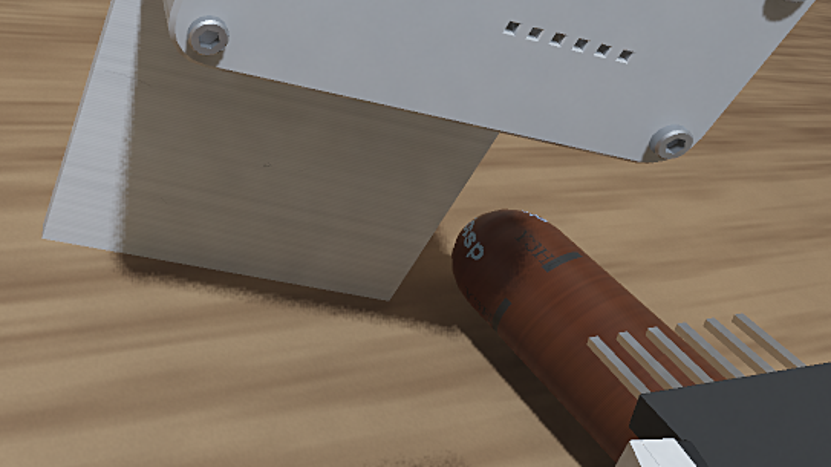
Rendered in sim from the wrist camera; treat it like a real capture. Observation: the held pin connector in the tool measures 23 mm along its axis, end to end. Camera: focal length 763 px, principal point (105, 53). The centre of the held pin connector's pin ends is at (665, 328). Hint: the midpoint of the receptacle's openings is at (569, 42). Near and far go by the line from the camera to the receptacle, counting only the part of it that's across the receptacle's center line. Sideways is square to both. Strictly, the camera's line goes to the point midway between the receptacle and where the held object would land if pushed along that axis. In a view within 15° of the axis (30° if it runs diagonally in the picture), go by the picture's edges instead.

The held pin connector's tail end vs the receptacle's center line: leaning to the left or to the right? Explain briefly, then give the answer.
Leading end at (665, 328)
10 mm back along its center line: (746, 404)
If it were straight, that would be at (731, 411)
The difference has a component of 16.7 px to the right
At about 11.05 px/mm, that's 16.7 / 11.05 = 1.5 mm
Its tail end leans asin(1.5 / 10) = 9° that way, so its leading end points to the left
Answer: Right
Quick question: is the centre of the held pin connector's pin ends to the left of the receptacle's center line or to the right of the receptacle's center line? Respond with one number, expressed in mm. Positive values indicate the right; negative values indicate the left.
-13.9
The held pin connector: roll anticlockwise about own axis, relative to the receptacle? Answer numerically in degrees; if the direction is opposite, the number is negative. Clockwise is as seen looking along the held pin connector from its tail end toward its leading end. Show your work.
Across its leading end, its midline runs from (587, 341) to (741, 316)
Matched to the receptacle, that would run from (597, 321) to (730, 335)
So it's rolled about 18° anticlockwise
Answer: 18
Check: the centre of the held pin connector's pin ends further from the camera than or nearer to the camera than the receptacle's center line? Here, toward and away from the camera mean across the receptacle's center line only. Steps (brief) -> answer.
Leading end at (665, 328), receptacle at (569, 42)
Gap along the axis ≈ 32.5 mm
Pushed straight in, it lands at (521, 146)
Its miss has a component of 59.0 px further from the camera
Scale that way ≈ 5.42 px/mm
Offset = 59.0 / 5.42 = 10.9 mm
Answer: Further
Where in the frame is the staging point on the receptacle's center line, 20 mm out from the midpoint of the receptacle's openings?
(666, 131)
